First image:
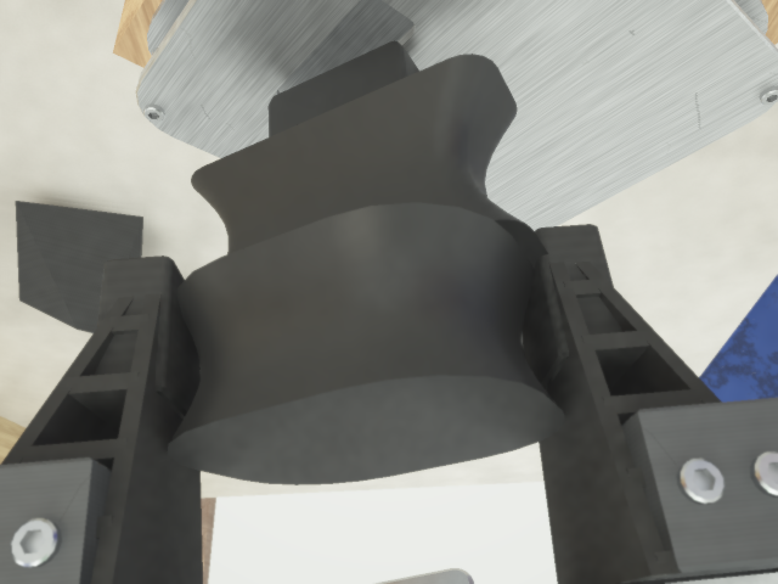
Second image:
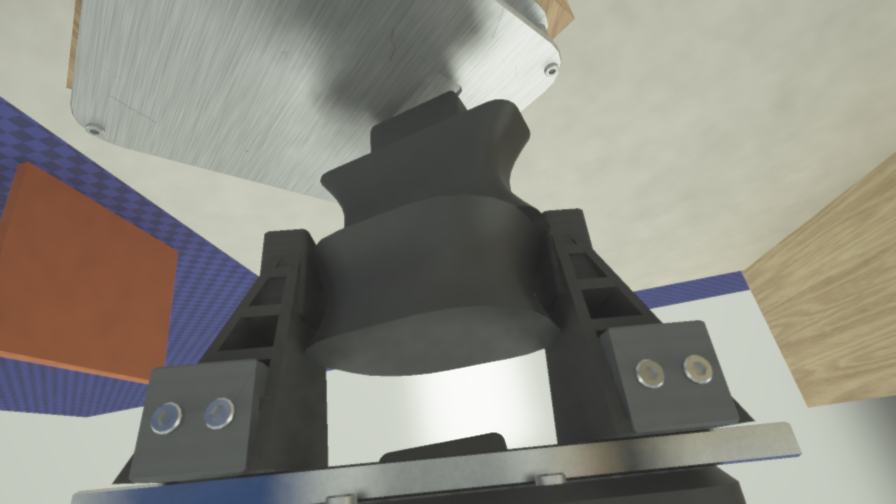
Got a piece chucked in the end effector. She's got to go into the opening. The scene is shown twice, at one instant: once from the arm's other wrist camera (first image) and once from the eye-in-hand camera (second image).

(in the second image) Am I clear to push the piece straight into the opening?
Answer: Not yet. Swing the piece's tail end 4 deg right, pivoting on its tip. Turn it 23 deg counterclockwise, as seen from its tail end. Move the piece 2.0 mm away from the camera. Then slide it straight in.

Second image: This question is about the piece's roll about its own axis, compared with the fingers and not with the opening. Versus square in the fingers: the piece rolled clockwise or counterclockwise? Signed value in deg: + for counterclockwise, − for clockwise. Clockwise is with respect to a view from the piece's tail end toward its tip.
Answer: 27

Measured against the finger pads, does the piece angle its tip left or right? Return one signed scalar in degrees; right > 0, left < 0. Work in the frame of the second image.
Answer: 0
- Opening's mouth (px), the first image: (342, 63)
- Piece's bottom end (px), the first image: (342, 84)
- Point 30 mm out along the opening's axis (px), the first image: (339, 199)
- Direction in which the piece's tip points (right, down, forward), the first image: [-0.09, -0.89, 0.45]
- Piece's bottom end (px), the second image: (417, 118)
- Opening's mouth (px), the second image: (417, 115)
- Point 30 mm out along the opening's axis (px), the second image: (431, 202)
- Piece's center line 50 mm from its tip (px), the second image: (430, 280)
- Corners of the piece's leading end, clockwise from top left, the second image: (370, 127), (452, 89), (466, 109), (387, 144)
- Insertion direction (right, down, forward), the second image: [-0.16, -0.89, 0.43]
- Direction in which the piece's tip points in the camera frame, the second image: [-0.09, -0.89, 0.45]
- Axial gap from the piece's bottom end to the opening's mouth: 3.1 mm
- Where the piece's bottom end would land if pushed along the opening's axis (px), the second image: (416, 110)
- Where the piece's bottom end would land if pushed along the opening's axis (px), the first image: (342, 72)
